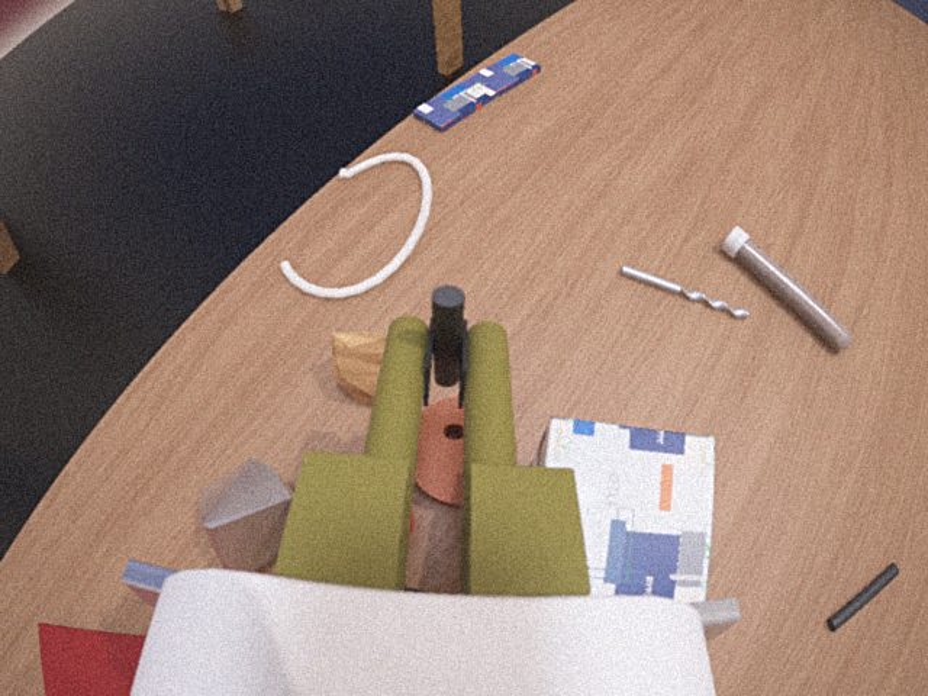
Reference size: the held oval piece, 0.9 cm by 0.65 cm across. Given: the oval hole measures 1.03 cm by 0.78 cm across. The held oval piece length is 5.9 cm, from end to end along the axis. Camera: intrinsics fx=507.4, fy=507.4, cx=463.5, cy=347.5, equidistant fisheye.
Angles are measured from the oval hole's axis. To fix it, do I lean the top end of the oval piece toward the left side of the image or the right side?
Left side
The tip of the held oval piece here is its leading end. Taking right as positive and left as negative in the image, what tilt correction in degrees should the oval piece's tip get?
4°
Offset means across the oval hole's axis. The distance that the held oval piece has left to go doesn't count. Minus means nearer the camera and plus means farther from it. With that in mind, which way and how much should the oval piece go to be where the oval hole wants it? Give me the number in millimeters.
-3.6 mm
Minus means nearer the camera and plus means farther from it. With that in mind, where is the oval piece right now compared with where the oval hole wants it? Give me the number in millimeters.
+3.6 mm
